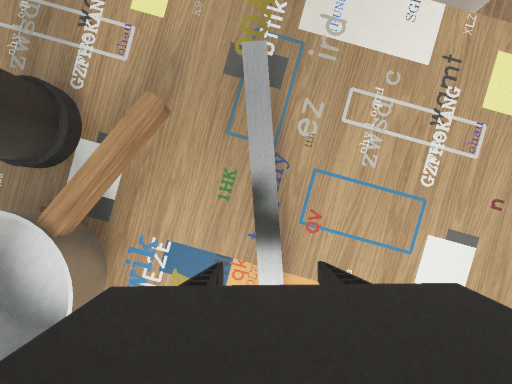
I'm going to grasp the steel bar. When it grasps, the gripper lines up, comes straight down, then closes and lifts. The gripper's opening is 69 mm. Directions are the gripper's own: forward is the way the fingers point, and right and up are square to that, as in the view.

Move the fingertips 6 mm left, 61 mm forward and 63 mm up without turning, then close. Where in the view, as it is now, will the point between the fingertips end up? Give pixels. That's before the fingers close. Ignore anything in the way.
(259, 187)

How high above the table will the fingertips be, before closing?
13 mm

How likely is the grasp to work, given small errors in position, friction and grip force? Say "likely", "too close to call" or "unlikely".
likely
